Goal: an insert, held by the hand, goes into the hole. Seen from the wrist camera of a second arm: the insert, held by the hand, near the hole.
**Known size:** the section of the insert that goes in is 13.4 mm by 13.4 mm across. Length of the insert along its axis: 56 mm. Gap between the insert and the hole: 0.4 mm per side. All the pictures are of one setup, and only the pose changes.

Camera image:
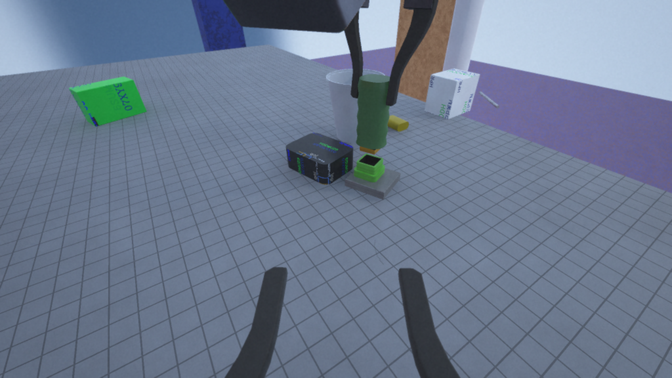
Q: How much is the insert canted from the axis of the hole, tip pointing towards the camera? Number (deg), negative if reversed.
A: 0.0
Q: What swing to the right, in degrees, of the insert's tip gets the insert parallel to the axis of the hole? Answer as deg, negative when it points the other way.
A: 0.0
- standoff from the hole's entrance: 10 mm

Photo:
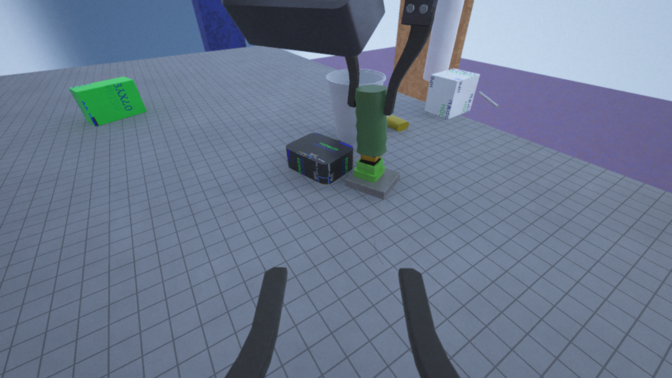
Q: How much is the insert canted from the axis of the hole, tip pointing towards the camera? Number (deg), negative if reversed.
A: 1.9
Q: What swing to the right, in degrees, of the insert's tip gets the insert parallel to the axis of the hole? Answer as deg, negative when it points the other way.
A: -3.8
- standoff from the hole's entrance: 2 mm

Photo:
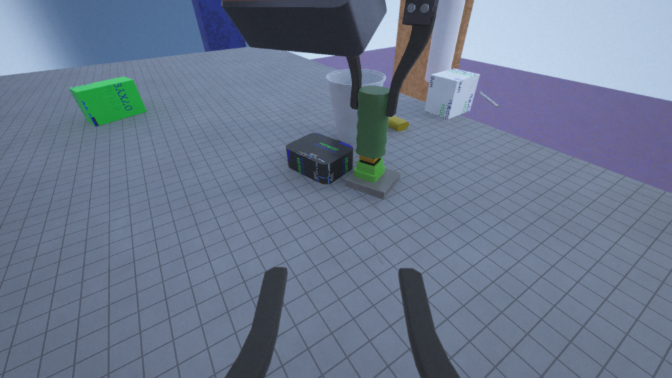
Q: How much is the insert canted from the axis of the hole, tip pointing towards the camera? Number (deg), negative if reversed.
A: 0.0
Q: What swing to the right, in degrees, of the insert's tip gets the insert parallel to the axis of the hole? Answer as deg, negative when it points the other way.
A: 0.0
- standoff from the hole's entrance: 2 mm

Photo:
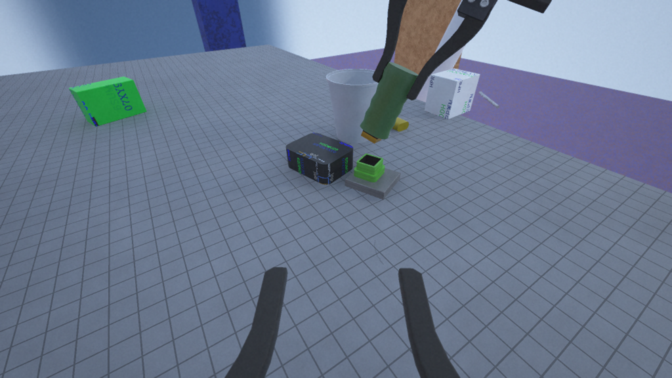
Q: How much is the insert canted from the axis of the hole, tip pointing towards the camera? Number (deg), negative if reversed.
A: 4.7
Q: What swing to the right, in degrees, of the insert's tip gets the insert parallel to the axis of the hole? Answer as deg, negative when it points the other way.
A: 20.5
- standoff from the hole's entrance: 19 mm

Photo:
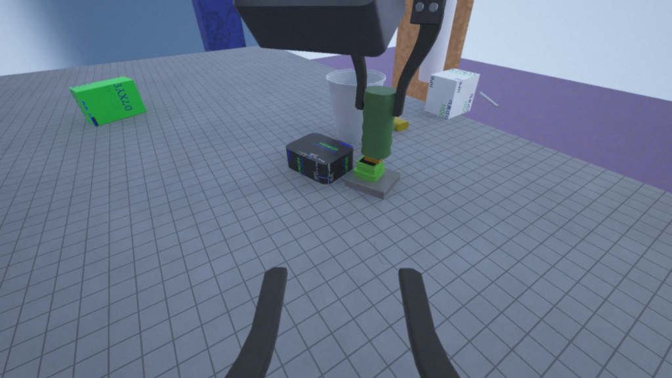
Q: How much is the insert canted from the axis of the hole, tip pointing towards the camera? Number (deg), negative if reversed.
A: 0.0
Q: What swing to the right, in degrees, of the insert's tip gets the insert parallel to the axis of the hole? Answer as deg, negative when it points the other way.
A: 0.0
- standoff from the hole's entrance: 3 mm
